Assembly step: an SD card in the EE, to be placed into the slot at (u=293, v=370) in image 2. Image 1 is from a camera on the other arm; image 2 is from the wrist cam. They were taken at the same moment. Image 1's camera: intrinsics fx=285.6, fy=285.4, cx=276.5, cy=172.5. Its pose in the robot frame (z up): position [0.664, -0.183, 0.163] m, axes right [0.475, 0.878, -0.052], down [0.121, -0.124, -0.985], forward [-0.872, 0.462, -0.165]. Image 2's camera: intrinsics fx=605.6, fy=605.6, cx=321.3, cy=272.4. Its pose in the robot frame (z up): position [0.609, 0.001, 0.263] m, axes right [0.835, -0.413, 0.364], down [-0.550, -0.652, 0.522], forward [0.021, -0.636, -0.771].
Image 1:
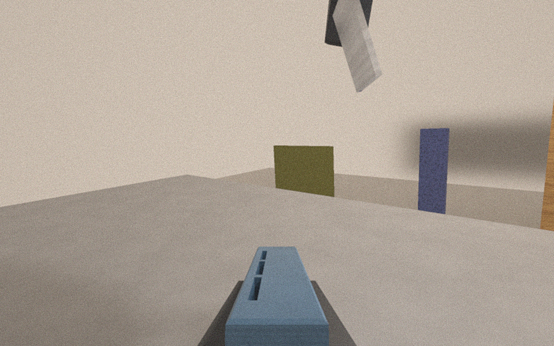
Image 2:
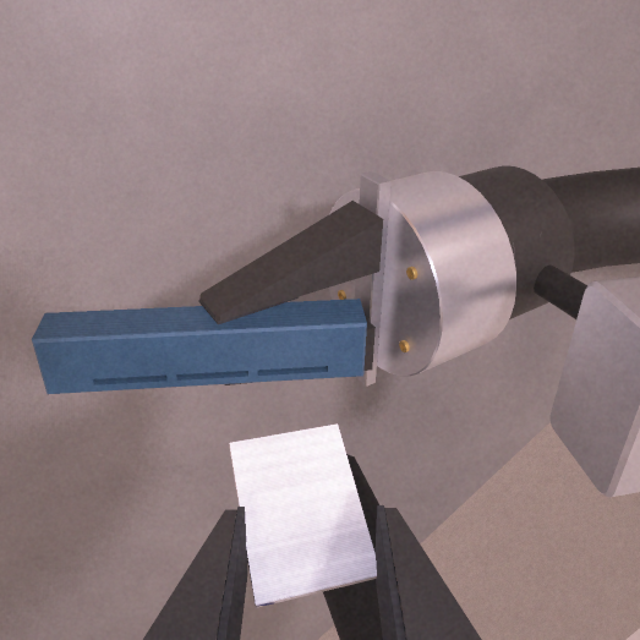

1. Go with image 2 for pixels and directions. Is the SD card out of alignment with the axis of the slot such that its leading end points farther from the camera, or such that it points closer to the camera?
closer

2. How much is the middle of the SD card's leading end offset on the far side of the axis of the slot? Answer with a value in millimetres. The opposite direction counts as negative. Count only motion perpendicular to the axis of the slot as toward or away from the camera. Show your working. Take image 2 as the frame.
Image 2: leading end at (284, 434), slot at (293, 370)
Image 1: leading end at (368, 84), slot at (255, 287)
Let g be the gap along the axis, d the offset away from image 2's camera, and s the offset to the right in image 2
s ≈ -3.8 mm
In image 2 it looks 13.5 mm out along the axis: 0.64 g + 0.77 d + 0.01 s = 13.5
In image 1 it looks 67.0 mm out along the axis: 0.96 g + 0.01 d - 0.27 s = 67.0
Solving: g = 69.1 mm, d = -39.9 mm
Answer: -39.9

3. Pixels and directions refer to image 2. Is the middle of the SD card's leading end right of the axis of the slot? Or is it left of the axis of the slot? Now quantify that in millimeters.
left, 3.8 mm

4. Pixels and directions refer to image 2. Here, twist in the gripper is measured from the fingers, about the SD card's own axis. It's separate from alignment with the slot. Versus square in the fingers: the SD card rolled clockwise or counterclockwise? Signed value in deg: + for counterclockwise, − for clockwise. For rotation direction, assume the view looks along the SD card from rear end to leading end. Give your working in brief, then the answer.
Across its leading end, its midline runs from (229, 444) to (336, 425)
Square in the fingers, that would run from (229, 447) to (337, 422)
So it's rolled about 6° clockwise
Answer: -6

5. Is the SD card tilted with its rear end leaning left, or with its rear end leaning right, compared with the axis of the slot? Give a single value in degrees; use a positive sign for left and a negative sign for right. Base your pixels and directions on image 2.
-8

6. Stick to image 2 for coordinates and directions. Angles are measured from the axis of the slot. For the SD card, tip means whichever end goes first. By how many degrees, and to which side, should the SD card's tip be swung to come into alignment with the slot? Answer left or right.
8 degrees, right

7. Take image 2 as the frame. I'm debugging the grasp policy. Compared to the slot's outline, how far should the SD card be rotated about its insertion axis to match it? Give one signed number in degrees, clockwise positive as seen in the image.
-3°

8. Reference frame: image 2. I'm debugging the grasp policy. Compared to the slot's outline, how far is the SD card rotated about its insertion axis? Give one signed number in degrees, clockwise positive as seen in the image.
3°
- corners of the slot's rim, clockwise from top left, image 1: (254, 277), (262, 277), (257, 300), (247, 300)
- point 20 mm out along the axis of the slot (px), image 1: (256, 223)
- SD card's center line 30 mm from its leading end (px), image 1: (342, 3)
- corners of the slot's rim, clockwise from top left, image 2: (257, 369), (327, 366), (327, 371), (257, 375)
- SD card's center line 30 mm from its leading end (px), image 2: (316, 580)
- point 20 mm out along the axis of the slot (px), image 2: (296, 411)
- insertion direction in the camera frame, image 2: [-0.10, -0.51, 0.86]
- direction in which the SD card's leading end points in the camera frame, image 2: [-0.24, -0.74, 0.63]
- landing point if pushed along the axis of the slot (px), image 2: (273, 274)
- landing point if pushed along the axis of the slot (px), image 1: (374, 282)
